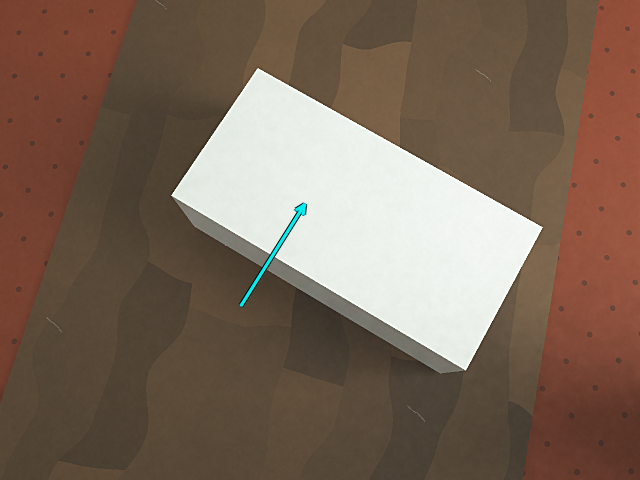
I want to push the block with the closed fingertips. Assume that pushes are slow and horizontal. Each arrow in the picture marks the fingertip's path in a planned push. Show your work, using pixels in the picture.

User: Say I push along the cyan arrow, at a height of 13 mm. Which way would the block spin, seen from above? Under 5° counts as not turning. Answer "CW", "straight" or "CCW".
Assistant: Center of mass: (352, 226)
Path: (241, 305) to (304, 205)
Looking along the push, its line passes 22 mm left of the center of mass.
Pushing on the left turns it clockwise.
Answer: CW
